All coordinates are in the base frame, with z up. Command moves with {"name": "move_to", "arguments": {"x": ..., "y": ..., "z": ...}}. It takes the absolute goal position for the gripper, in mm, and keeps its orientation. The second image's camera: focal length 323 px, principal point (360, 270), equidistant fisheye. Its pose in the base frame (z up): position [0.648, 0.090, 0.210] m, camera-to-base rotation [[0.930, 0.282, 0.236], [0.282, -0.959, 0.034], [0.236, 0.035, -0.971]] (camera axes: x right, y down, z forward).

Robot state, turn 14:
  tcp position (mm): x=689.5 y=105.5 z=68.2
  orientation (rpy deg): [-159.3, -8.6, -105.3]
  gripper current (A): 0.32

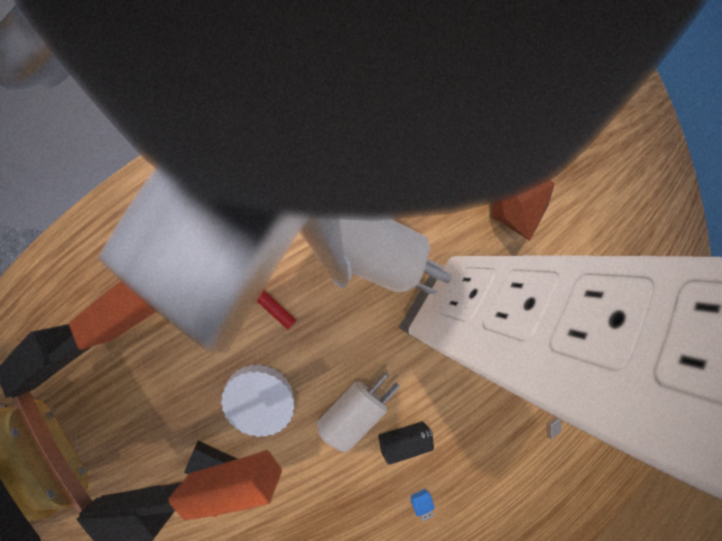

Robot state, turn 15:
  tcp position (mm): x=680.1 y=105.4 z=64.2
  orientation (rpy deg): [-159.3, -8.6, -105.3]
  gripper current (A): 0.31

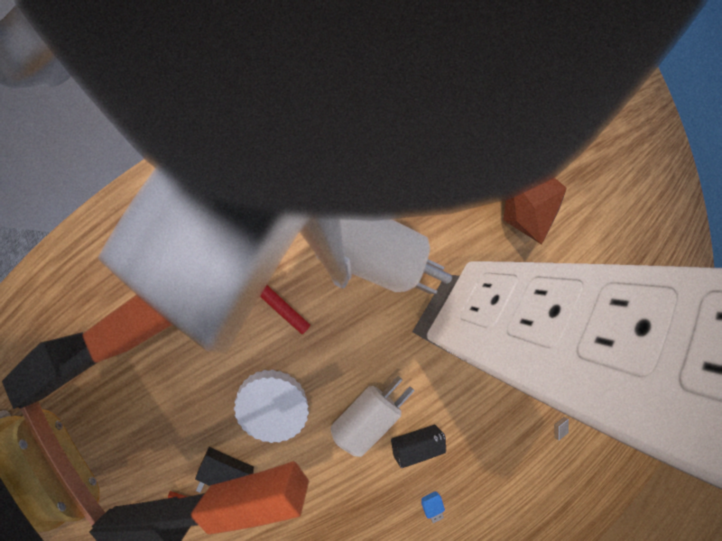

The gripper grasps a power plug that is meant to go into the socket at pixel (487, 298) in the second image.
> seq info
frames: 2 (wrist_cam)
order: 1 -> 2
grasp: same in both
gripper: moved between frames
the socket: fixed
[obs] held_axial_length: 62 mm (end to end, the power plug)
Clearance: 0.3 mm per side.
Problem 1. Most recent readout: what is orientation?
[-159.3, -8.6, -105.3]
